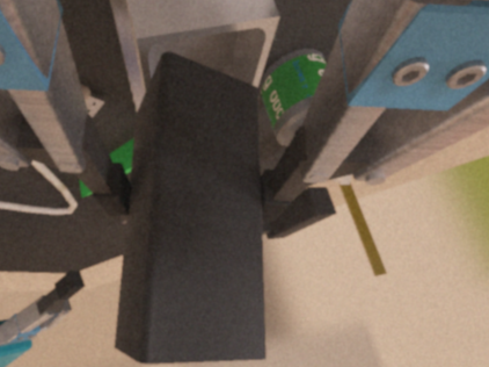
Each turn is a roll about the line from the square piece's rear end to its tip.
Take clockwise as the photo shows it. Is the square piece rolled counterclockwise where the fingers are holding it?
No
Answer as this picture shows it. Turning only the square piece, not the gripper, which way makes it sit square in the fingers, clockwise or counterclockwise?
Counterclockwise
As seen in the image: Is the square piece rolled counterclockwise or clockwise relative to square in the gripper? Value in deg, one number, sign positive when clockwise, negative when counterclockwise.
23
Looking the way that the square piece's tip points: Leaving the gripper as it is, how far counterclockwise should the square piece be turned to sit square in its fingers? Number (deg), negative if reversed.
23
